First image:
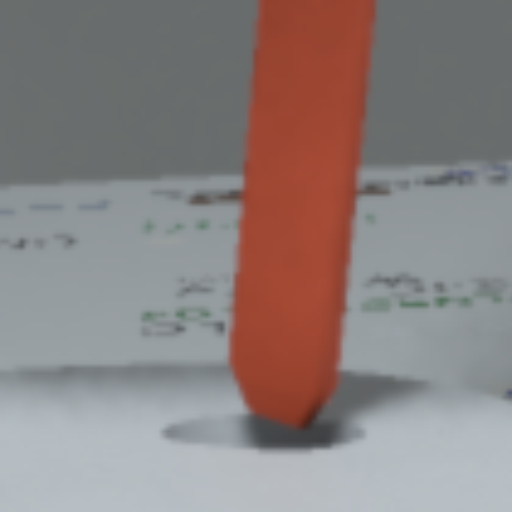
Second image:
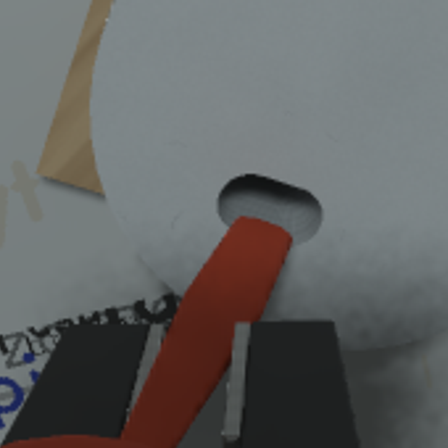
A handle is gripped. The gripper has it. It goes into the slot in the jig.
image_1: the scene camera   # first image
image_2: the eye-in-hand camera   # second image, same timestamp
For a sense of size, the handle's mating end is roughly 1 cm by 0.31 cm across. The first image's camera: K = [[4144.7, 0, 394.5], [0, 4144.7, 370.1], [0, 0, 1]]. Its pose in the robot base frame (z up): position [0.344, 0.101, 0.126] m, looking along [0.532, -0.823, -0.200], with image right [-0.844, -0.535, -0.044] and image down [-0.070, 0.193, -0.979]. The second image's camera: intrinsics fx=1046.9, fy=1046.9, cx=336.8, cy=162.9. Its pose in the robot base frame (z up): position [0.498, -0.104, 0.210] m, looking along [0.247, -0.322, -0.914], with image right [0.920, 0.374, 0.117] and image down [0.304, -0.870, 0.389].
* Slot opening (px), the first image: (262, 432)
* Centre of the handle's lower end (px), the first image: (278, 415)
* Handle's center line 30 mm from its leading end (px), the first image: (310, 77)
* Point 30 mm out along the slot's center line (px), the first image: (243, 68)
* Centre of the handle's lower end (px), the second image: (266, 227)
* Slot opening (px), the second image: (270, 210)
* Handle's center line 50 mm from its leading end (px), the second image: (210, 329)
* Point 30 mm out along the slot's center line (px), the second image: (283, 303)
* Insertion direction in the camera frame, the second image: [-0.12, -0.39, 0.91]
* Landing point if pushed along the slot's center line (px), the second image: (265, 224)
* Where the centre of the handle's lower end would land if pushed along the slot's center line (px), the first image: (279, 425)

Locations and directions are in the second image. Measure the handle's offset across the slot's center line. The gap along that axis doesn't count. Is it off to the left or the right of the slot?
left

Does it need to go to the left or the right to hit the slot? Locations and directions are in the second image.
right

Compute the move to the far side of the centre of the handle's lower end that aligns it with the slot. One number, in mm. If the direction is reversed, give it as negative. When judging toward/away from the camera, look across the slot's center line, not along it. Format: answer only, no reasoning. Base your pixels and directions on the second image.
-2.4

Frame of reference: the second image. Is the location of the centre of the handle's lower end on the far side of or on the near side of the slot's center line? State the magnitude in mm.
Far side, 2.4 mm

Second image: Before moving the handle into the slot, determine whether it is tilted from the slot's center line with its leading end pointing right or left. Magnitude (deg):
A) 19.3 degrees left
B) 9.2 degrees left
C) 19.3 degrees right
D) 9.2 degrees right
D

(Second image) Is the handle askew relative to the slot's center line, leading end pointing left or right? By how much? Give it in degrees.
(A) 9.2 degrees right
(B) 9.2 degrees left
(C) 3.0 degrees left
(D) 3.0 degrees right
A

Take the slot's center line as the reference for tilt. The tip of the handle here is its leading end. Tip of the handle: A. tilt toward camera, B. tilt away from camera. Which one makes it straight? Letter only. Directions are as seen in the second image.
A

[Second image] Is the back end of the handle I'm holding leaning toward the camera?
Yes.

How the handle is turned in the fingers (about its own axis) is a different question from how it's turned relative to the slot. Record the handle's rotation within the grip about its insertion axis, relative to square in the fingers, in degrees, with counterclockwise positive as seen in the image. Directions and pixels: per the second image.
-19.7°

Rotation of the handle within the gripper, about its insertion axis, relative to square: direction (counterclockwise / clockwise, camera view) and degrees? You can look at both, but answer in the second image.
clockwise, 19.7°

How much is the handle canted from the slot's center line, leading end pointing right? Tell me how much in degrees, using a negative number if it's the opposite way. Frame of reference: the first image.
-7.4

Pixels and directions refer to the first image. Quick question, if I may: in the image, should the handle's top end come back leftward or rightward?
It should come back 7.4° leftward.
